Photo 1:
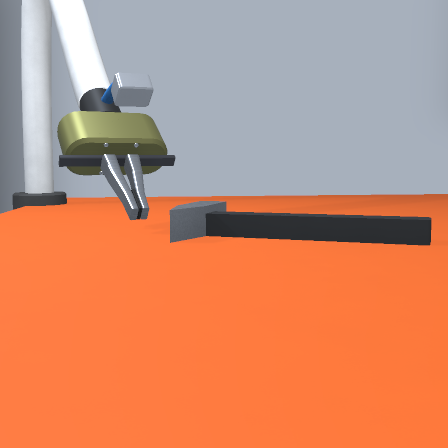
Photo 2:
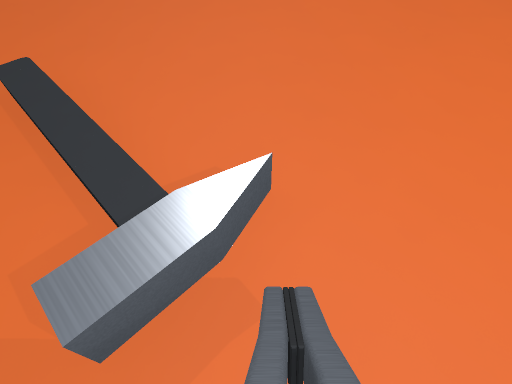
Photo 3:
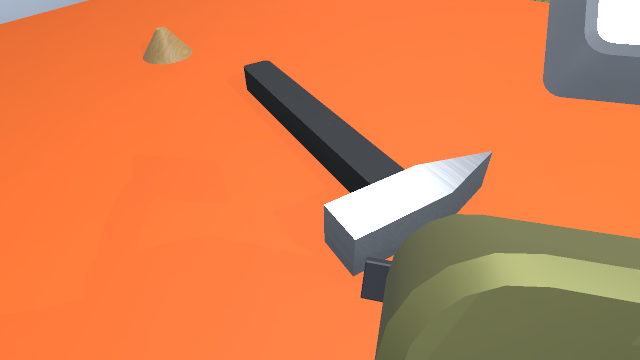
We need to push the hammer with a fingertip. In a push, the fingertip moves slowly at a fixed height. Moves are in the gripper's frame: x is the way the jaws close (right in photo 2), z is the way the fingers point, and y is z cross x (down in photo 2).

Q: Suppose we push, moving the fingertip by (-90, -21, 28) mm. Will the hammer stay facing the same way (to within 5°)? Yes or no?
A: No

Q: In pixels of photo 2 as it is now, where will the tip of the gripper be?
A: (90, 228)

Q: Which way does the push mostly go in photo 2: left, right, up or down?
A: left

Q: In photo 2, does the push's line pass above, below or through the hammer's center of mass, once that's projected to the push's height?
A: Below it

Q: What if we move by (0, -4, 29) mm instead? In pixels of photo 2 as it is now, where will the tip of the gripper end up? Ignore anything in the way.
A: (283, 261)

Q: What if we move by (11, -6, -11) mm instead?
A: (322, 307)

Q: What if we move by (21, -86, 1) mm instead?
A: (358, 70)
